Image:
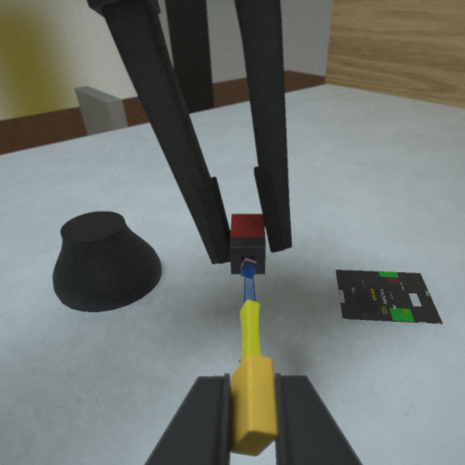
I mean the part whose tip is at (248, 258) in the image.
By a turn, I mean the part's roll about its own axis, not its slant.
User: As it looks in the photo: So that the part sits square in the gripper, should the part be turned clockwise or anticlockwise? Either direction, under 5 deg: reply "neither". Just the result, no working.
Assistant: anticlockwise
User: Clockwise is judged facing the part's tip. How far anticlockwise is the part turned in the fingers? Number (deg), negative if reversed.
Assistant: +24.0
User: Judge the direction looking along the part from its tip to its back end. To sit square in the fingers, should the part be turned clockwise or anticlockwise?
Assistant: clockwise
